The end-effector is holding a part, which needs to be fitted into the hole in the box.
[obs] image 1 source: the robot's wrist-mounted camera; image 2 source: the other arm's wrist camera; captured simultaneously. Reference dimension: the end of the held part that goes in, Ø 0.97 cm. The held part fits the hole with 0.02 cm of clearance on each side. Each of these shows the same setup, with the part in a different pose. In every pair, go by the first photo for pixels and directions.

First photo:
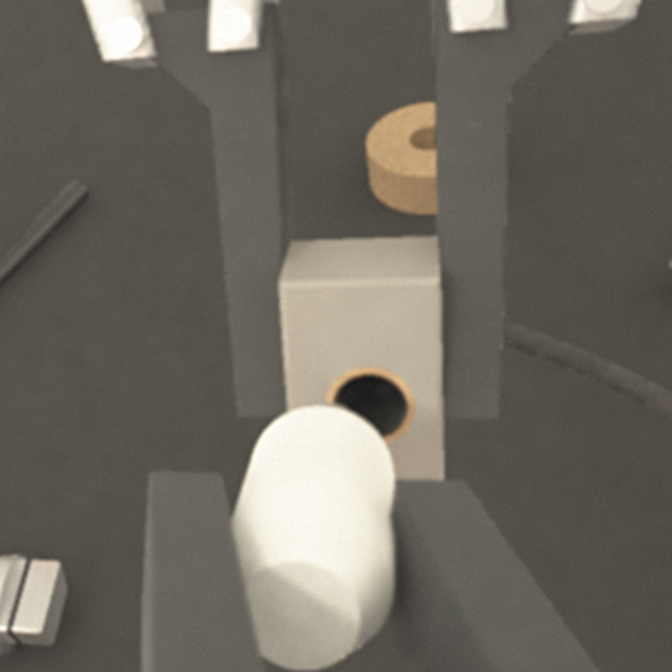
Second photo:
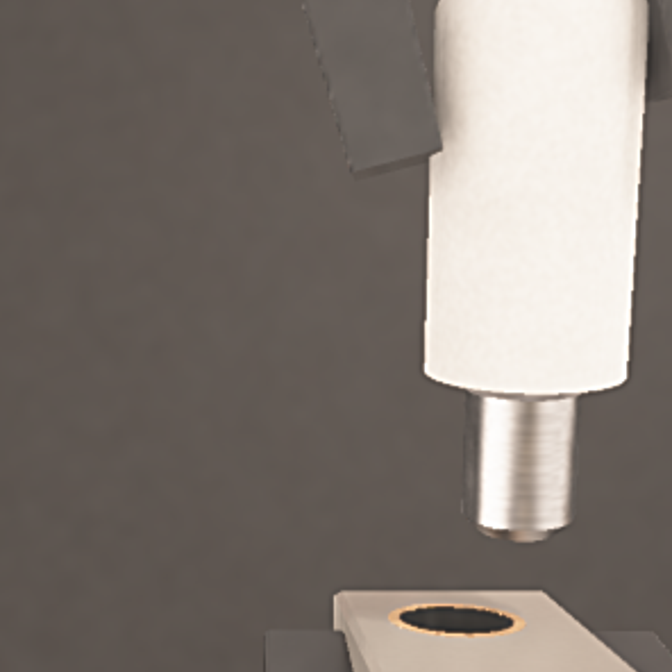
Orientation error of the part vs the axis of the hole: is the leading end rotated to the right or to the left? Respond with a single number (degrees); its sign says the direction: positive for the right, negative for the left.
0
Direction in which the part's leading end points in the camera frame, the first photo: [0.25, -0.21, 0.95]
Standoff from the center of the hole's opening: 8 mm

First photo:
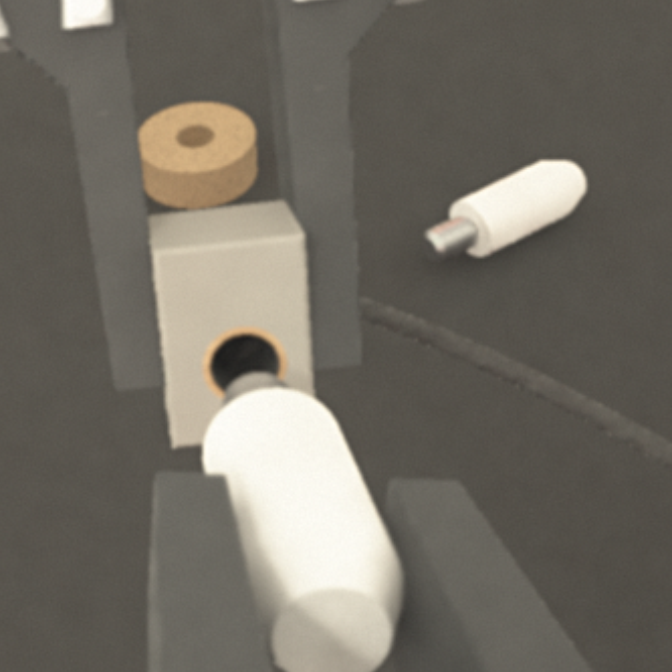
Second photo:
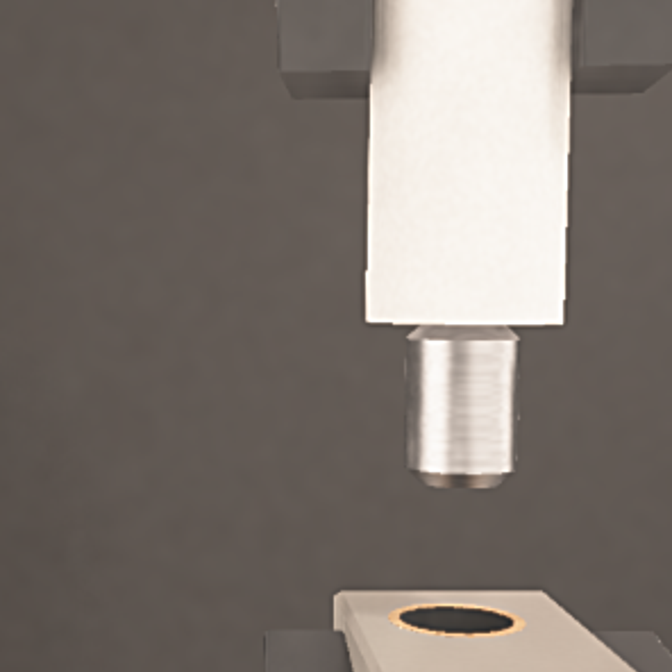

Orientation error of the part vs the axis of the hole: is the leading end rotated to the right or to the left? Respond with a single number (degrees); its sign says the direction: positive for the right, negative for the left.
0
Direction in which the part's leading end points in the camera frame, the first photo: [0.00, -0.34, 0.94]
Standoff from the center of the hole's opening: 12 mm
